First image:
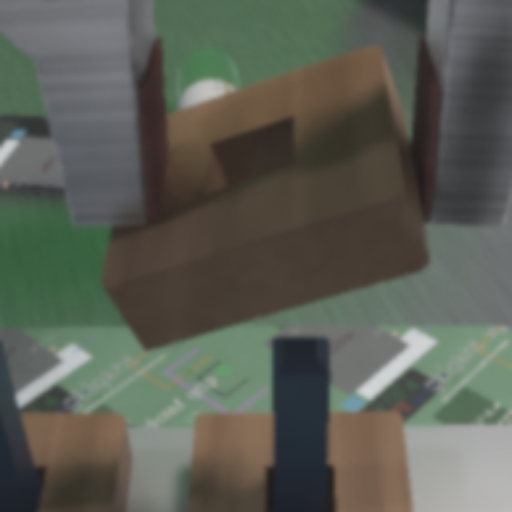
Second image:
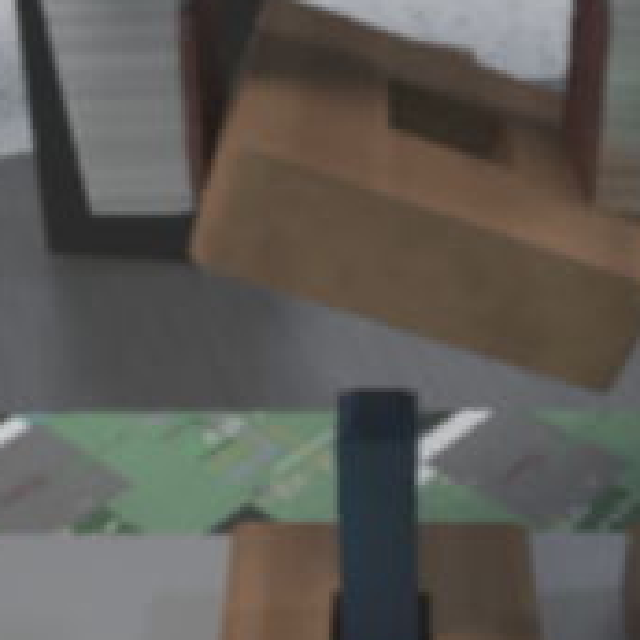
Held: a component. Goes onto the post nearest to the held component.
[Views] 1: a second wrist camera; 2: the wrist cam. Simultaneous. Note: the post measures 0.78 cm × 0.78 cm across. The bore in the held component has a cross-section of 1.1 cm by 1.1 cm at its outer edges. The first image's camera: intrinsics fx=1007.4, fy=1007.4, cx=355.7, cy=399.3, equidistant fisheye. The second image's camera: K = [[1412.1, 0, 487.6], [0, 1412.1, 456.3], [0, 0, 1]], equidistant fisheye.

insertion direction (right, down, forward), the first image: [-0.04, 0.71, 0.70]
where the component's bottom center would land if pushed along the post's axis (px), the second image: (404, 410)
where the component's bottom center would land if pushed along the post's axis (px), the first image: (282, 339)
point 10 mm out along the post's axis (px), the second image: (376, 312)

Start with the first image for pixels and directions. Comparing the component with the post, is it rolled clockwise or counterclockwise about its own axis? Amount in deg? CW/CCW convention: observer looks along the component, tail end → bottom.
0°
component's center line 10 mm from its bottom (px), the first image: (251, 157)

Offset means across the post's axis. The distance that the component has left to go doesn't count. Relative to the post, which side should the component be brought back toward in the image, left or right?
Right

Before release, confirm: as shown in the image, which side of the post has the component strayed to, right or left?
Left
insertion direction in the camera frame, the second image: [-0.04, 0.78, 0.62]
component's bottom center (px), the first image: (281, 220)
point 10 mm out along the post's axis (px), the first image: (301, 288)
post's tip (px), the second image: (377, 401)
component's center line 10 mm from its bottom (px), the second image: (448, 127)
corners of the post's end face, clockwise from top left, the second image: (355, 388), (399, 388), (399, 415), (354, 415)
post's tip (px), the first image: (301, 346)
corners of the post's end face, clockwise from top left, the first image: (285, 336), (316, 336), (317, 357), (285, 357)

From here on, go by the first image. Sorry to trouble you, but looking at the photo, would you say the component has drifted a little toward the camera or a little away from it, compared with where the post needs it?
away

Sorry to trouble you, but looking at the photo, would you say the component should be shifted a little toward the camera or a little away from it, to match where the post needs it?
toward
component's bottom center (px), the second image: (404, 227)
